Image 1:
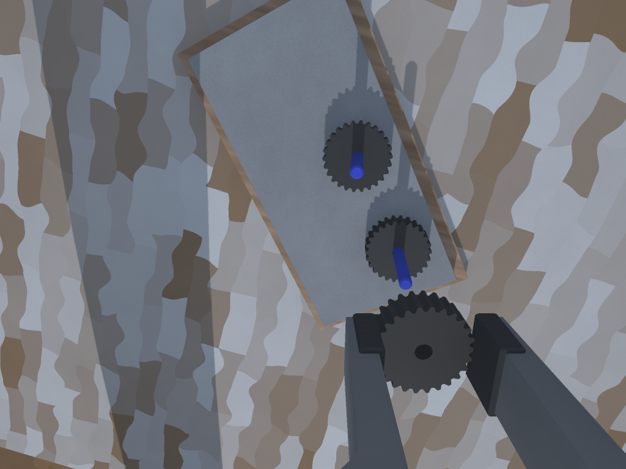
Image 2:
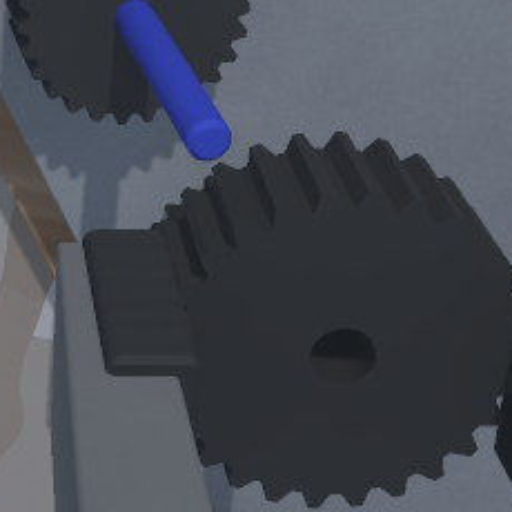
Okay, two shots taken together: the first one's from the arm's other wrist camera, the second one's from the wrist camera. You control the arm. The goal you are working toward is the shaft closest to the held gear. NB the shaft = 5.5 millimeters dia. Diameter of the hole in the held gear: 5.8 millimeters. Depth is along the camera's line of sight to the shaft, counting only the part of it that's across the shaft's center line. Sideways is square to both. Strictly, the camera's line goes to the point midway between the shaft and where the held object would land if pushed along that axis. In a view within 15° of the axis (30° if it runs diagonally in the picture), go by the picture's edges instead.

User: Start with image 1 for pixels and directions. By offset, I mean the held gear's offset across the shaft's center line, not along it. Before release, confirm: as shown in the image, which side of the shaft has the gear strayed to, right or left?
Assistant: Left
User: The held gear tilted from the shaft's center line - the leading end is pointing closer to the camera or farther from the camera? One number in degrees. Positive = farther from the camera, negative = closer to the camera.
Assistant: -2.4
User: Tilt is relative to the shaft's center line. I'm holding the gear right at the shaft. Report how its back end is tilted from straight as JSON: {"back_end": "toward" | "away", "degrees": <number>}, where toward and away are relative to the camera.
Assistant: {"back_end": "away", "degrees": 2.4}
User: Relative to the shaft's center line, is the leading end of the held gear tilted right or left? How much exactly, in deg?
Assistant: Left, 6.0 degrees
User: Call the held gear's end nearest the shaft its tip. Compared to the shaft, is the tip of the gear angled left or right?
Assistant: Left.
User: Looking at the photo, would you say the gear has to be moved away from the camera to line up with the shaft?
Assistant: No
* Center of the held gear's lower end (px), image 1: (415, 332)
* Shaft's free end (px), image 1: (405, 284)
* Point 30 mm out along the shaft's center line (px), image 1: (414, 322)
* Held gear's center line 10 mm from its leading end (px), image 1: (422, 350)
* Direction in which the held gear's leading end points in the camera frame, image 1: [0.00, -0.35, 0.94]
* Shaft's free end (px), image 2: (210, 143)
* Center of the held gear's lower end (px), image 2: (312, 287)
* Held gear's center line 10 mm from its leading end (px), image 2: (339, 350)
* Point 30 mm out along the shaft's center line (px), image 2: (299, 289)
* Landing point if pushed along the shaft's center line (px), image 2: (212, 125)
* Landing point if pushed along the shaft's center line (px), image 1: (405, 289)
